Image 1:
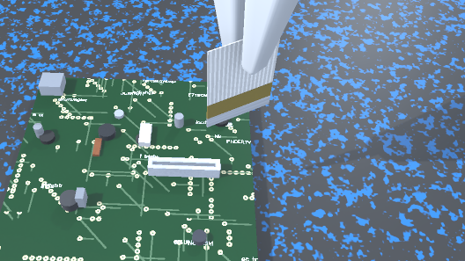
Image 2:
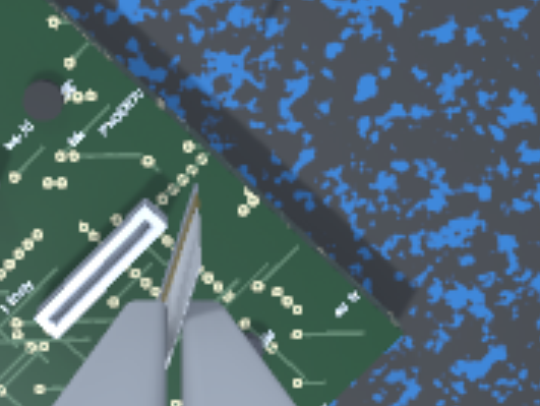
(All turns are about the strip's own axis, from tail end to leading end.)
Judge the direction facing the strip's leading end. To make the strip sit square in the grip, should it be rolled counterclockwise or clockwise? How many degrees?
clockwise, 17°
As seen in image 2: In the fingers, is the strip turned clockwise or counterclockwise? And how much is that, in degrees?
clockwise, 17°
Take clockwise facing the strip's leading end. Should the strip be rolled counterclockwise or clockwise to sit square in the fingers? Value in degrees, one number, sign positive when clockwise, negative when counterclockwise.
17
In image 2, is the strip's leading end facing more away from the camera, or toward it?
away
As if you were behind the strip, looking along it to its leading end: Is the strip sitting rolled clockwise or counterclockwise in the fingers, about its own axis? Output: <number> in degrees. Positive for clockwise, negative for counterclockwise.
17
